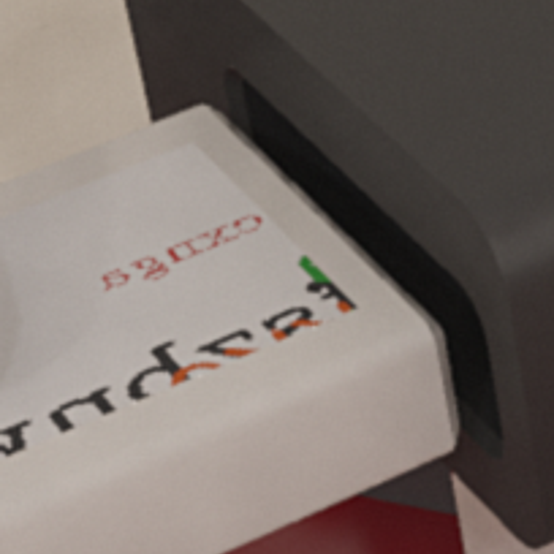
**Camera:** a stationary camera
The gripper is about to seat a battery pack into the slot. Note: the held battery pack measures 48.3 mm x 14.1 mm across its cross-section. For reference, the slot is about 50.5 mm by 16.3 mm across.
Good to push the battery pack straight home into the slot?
Yes. It's lined up and straight, so push it straight in.
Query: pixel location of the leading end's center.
(334, 265)
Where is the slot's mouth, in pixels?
(357, 255)
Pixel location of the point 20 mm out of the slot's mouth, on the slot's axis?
(158, 339)
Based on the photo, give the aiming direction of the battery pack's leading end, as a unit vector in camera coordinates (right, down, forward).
[0.83, -0.35, 0.43]
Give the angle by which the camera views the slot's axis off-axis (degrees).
73°
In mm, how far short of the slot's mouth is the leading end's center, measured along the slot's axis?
2 mm
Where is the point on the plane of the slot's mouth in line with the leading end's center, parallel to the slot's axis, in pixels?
(357, 255)
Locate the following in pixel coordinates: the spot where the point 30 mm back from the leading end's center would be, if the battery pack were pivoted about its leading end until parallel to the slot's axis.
(30, 392)
